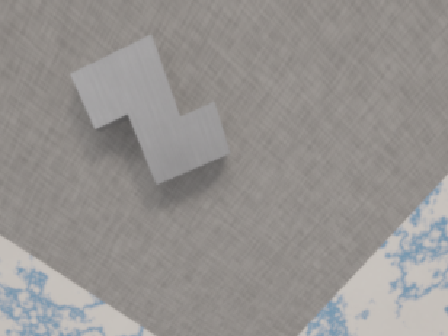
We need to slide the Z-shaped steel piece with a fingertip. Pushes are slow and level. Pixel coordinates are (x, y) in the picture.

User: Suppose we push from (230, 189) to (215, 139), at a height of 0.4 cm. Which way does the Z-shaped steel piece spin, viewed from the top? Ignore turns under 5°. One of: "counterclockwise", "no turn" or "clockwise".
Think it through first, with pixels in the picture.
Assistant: In the picture, it goes mostly up.
The center of mass is at (155, 117).
The push's line passes right of the center of mass.
Pushing up, right of the center of mass, turns it counterclockwise.
Answer: counterclockwise
